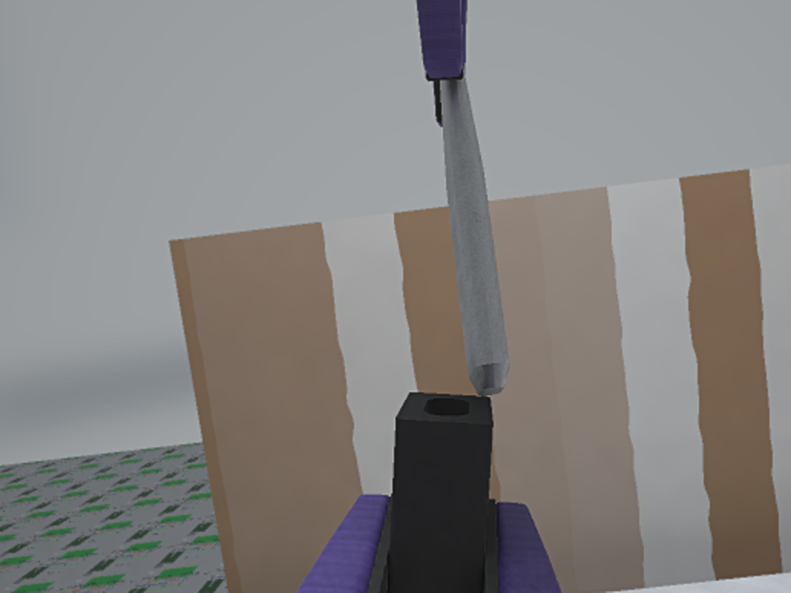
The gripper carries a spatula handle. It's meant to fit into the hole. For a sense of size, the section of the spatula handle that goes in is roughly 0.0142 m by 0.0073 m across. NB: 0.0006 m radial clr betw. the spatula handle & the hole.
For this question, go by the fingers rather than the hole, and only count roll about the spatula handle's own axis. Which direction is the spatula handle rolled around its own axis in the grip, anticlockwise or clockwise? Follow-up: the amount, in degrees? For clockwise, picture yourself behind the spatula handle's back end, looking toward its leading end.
10° anticlockwise
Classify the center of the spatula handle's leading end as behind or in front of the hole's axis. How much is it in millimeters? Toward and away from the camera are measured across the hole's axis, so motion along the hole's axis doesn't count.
3.1 mm behind
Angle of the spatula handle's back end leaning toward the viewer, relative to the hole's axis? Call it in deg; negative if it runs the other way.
-21
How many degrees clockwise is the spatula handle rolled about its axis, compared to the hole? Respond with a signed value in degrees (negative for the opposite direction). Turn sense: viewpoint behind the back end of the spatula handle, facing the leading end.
-8
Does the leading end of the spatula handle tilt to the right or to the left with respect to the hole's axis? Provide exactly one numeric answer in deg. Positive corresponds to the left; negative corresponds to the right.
-10
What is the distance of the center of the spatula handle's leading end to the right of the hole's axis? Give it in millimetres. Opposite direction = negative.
8.1
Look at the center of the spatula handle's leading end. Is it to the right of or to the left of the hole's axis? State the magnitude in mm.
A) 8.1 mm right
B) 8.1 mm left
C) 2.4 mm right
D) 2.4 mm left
A
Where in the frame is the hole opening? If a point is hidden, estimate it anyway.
x=447, y=406
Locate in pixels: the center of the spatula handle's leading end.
x=491, y=391
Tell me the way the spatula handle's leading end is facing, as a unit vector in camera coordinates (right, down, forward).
[0.11, 0.95, -0.27]
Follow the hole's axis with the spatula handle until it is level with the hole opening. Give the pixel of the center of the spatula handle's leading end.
x=490, y=405
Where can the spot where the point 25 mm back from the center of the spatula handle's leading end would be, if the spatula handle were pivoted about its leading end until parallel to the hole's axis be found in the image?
x=498, y=261
